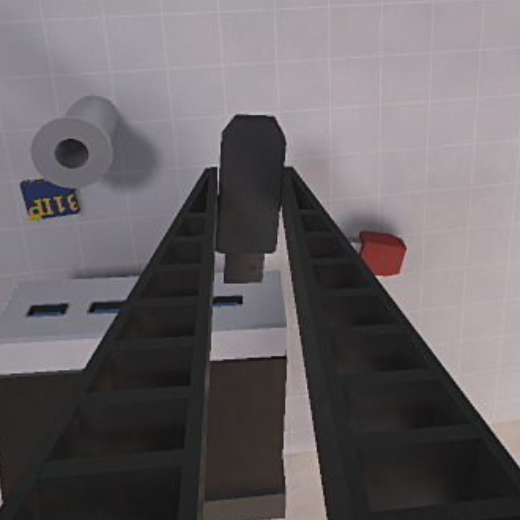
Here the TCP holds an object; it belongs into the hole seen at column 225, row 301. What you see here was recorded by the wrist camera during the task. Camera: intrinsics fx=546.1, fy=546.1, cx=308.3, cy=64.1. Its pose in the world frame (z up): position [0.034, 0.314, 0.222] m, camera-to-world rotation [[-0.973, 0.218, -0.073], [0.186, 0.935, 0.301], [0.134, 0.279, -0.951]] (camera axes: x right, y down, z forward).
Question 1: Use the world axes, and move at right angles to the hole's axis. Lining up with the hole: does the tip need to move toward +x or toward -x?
+x
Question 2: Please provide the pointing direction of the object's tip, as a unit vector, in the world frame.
[0.28, 0.96, 0.00]
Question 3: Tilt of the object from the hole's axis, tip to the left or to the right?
Left
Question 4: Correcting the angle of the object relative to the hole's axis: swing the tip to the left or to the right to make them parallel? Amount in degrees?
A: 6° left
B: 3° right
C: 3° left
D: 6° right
B
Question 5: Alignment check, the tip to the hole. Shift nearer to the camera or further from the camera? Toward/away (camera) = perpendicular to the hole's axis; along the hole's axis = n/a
Further
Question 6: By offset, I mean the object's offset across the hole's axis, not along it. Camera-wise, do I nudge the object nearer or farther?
farther
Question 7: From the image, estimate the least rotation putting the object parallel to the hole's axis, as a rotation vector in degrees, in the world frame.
[0, 0, 3]
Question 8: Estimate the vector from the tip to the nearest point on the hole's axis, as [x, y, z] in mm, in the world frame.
[5.4, -1.3, -27.5]
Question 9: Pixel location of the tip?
[242, 279]
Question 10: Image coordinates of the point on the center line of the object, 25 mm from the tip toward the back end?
[248, 207]
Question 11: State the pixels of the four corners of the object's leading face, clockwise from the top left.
[223, 274], [261, 274], [262, 283], [223, 283]
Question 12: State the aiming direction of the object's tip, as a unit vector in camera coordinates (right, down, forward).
[-0.10, 0.96, 0.27]
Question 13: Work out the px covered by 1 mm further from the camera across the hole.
1.8
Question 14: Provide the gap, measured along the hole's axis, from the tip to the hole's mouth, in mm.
30.4
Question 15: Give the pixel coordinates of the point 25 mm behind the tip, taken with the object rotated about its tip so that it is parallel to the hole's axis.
[244, 207]
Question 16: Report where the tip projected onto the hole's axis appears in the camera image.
[225, 229]
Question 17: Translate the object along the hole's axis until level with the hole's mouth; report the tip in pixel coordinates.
[241, 358]
